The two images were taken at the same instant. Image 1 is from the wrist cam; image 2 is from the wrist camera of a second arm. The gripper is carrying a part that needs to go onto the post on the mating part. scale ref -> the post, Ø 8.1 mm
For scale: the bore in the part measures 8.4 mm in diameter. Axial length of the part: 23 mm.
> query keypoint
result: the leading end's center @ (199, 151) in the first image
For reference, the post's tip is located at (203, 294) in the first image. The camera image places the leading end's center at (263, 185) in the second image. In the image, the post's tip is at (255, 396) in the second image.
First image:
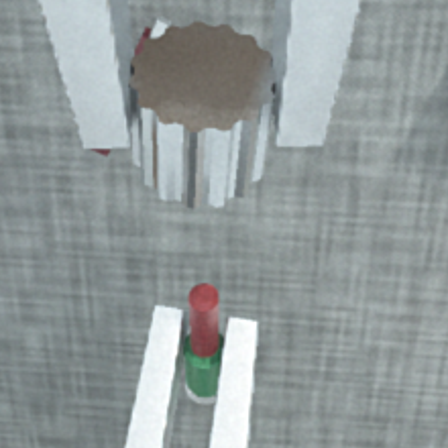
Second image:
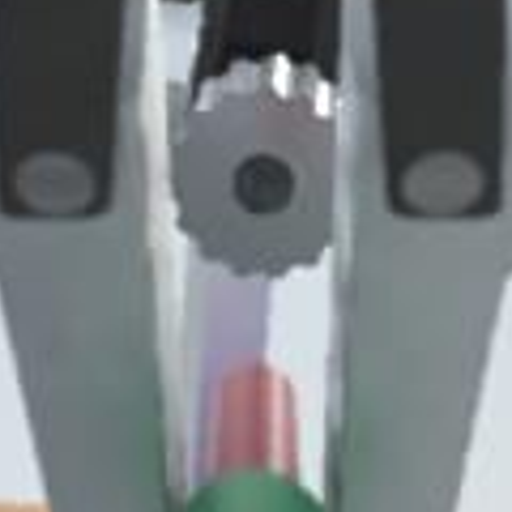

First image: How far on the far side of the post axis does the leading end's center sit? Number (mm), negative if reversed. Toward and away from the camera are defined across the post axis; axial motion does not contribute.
-4.4

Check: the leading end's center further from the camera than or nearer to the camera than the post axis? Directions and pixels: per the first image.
Nearer

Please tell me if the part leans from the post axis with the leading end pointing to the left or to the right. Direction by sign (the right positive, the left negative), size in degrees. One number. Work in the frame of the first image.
-2

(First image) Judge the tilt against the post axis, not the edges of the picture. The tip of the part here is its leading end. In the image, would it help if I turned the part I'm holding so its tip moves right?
Yes
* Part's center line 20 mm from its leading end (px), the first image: (203, 83)
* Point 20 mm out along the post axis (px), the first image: (202, 255)
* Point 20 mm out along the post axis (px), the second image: (256, 330)
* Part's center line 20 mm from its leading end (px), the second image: (269, 151)
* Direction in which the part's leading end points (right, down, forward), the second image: [-0.04, 0.44, -0.90]
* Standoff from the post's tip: 67.2 mm
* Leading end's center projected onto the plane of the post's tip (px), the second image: (263, 354)
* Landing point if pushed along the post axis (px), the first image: (203, 310)
